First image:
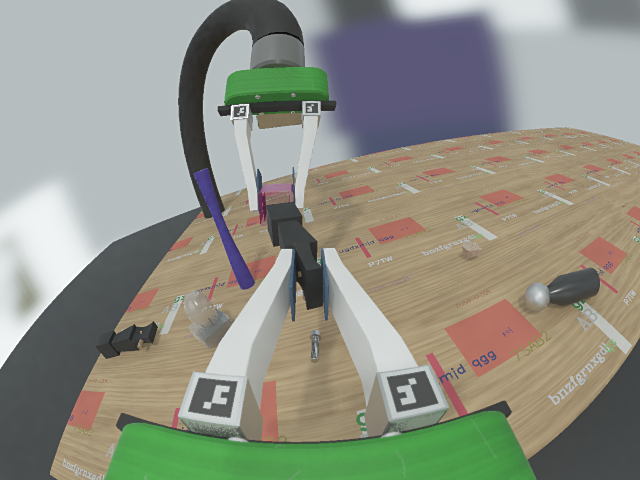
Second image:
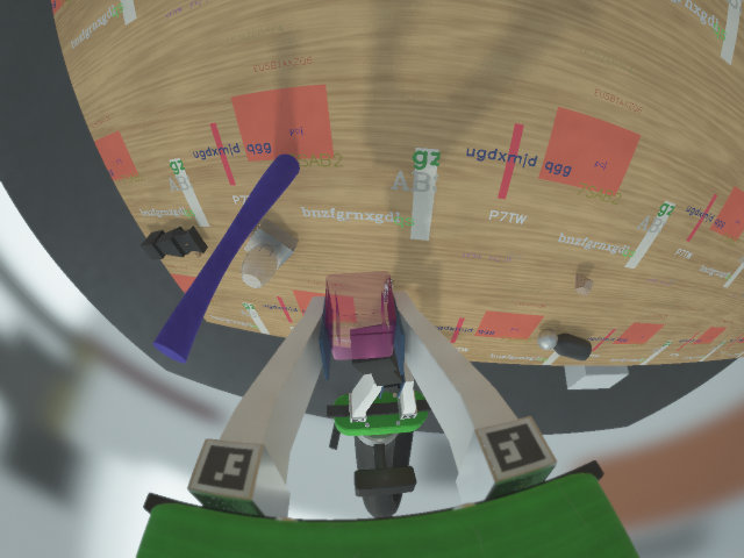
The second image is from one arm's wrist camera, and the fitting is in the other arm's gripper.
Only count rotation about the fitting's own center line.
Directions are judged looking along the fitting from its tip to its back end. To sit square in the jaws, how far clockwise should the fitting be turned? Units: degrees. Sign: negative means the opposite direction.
1
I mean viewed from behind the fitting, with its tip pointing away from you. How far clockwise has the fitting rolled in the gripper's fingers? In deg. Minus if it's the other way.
1
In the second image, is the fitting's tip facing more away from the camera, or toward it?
toward
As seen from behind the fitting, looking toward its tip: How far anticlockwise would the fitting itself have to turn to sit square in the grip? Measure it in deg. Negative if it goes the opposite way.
1
